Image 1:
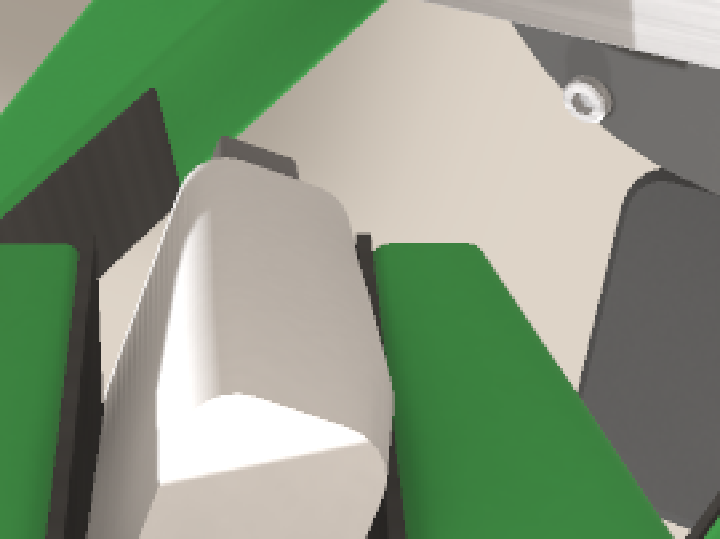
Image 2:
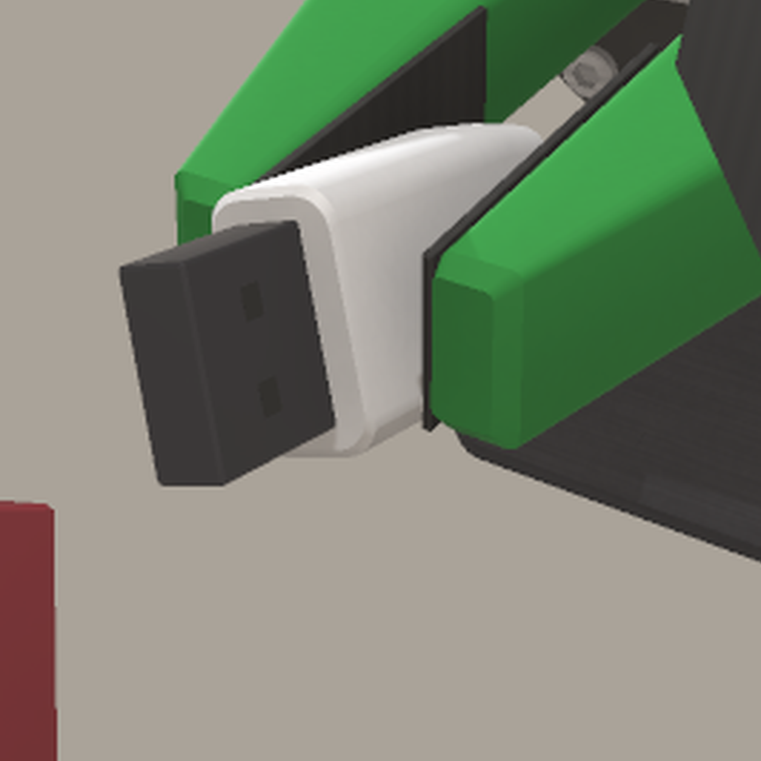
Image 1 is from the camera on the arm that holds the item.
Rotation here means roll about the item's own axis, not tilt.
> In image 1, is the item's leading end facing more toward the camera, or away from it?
Away
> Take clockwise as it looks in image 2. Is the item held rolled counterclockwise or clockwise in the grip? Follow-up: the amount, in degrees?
20.0° counterclockwise
